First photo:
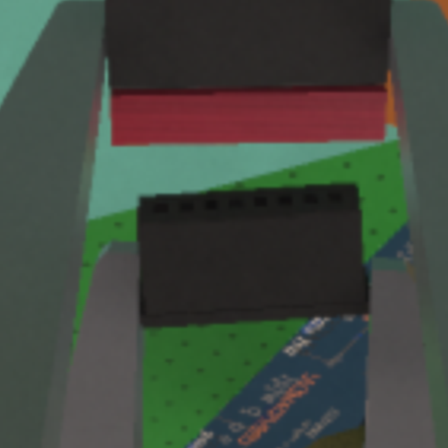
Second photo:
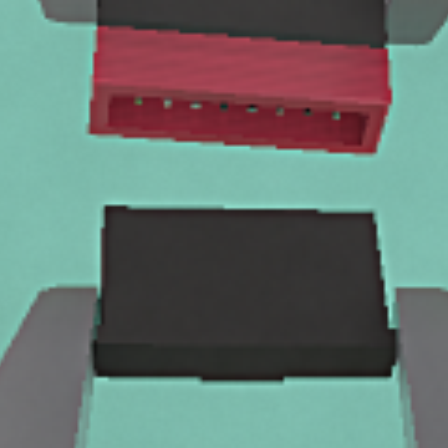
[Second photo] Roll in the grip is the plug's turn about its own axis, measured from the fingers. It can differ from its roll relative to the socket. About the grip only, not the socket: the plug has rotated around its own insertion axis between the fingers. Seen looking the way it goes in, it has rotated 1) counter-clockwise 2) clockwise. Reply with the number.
2
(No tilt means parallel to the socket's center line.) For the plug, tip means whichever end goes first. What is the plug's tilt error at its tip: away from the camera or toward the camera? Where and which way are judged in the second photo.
The tip is off by 2° away from the camera.
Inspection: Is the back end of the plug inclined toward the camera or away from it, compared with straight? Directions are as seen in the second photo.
The back end is inclined 2° toward the camera.
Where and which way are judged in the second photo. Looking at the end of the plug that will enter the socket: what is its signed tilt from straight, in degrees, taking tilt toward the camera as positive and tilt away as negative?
-2°
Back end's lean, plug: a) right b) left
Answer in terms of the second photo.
a
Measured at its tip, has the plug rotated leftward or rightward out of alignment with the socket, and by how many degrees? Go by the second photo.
Leftward, 4°
